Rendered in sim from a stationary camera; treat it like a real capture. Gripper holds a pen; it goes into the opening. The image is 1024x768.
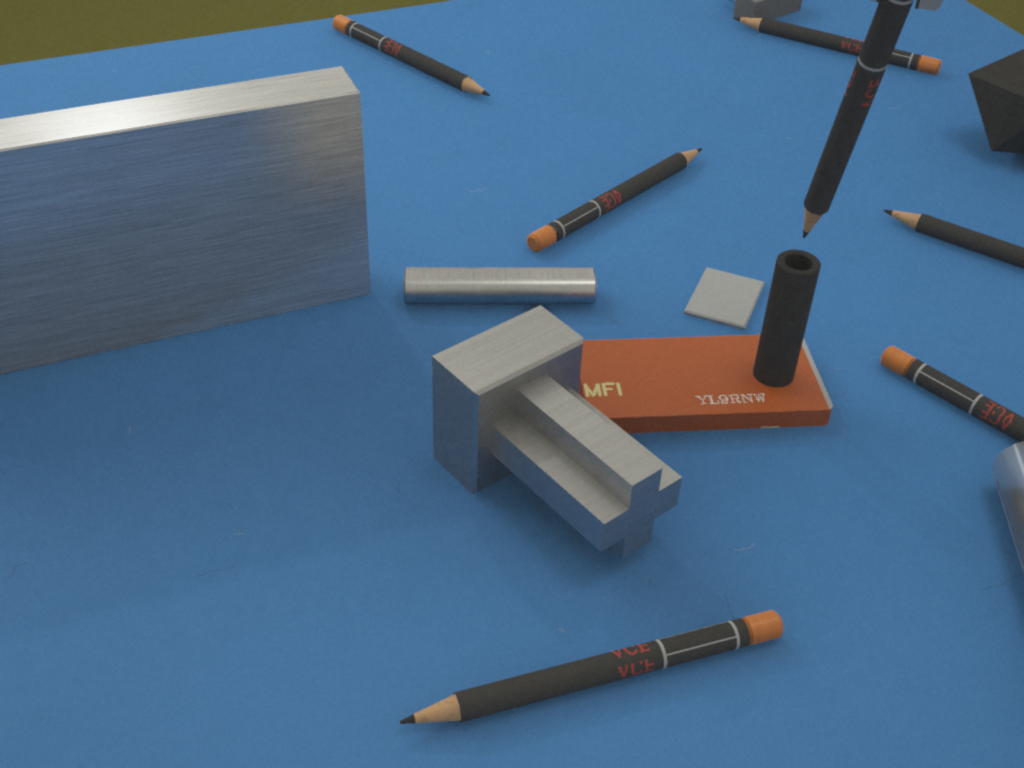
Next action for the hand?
Swing the pen's top 5.8° to the left and 15.3° away from the viewer, pivoting on its bottom. Shift the pen 0.6 mm toward the viewer. Then slide it straight in.
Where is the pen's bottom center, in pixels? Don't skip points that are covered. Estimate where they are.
(803, 237)
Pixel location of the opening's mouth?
(798, 261)
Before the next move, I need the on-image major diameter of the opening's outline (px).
29 px
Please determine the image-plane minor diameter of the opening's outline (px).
16 px
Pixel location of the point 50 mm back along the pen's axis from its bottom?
(850, 119)
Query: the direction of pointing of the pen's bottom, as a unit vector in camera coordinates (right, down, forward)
[-0.05, 0.54, 0.84]
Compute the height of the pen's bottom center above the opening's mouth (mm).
8.5 mm
